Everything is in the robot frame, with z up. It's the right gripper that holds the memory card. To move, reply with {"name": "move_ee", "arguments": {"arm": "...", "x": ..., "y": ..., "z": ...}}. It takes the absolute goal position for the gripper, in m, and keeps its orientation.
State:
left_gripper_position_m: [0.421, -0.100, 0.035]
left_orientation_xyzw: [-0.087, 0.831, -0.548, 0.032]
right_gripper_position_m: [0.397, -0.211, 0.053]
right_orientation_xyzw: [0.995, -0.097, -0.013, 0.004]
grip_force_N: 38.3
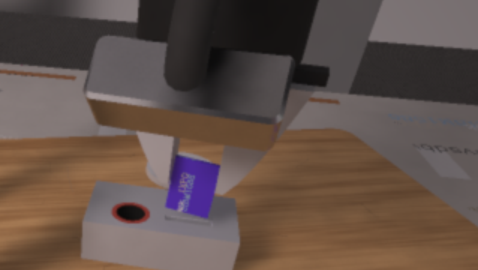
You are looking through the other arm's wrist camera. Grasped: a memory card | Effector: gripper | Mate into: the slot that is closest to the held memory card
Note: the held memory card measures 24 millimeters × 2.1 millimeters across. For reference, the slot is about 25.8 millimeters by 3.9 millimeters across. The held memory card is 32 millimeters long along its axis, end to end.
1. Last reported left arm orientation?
[-0.087, 0.831, -0.548, 0.032]
